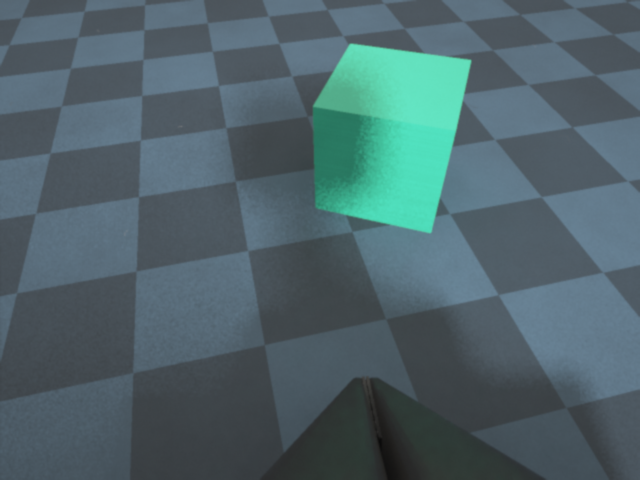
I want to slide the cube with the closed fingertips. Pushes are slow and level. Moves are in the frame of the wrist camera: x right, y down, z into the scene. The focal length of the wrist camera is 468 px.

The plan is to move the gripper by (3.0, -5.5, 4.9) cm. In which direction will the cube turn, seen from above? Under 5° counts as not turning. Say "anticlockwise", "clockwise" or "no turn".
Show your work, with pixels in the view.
The push goes from (365, 410) to (439, 193).
In the view, it goes mostly up.
The center of mass is at (390, 137). Projected to the push's height, it's at (386, 167).
The push's line passes right of the center of mass.
Pushing up, right of the center of mass, turns it counterclockwise.
Answer: anticlockwise

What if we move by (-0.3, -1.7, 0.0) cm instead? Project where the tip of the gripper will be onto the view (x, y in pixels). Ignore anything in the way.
(351, 336)

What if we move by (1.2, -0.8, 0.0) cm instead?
(415, 375)

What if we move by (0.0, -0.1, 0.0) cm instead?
(365, 406)
